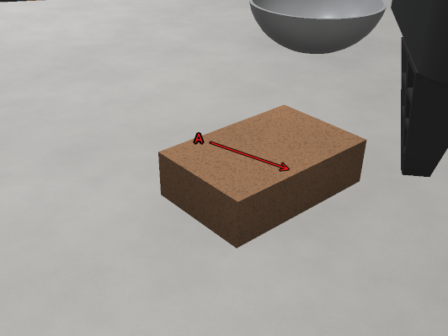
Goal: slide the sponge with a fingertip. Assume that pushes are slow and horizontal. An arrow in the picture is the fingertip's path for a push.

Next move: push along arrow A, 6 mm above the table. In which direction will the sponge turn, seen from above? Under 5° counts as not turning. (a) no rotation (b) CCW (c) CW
c

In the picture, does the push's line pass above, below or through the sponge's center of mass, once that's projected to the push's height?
Above it

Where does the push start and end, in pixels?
From (210, 142) to (287, 169)
